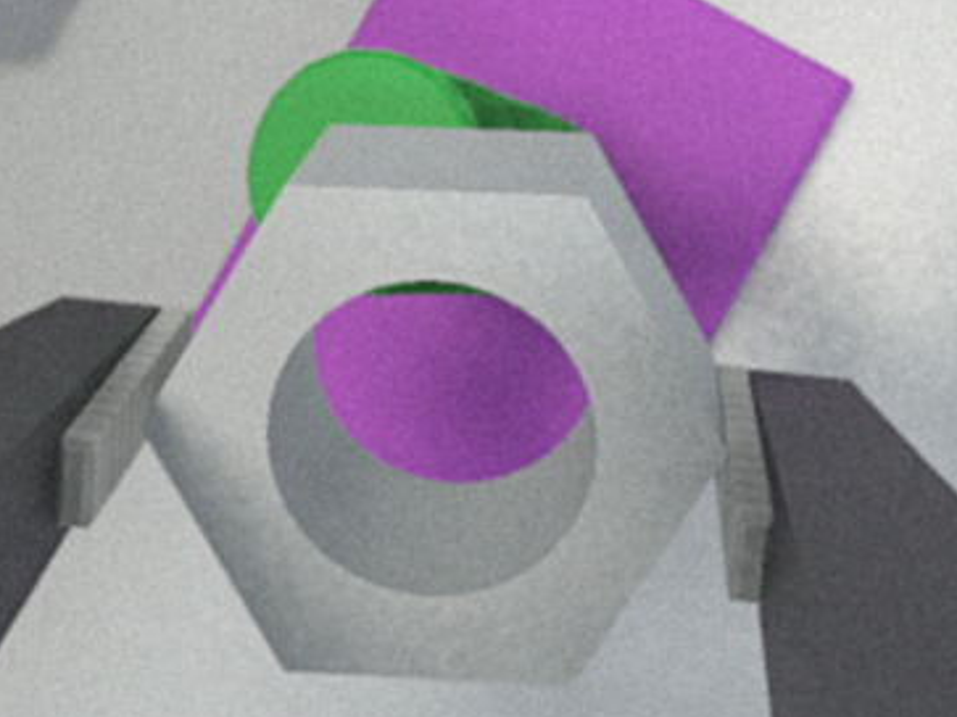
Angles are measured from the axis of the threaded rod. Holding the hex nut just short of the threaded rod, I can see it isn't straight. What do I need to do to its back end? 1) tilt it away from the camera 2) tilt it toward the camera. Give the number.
1
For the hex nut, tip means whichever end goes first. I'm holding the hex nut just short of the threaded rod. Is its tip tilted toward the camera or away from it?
Away from the camera.
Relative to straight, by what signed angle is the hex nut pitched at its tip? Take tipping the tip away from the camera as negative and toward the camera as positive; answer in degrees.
-12°
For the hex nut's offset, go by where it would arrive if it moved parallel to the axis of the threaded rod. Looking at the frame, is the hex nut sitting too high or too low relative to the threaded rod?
Too low
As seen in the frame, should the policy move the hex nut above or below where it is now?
Above
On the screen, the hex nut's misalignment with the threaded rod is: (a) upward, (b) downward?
(b) downward
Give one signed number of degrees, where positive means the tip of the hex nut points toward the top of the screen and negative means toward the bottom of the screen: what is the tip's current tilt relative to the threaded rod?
17
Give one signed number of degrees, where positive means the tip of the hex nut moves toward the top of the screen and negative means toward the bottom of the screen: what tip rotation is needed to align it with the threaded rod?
-17
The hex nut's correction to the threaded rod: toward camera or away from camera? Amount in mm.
Away from camera, 11.1 mm.
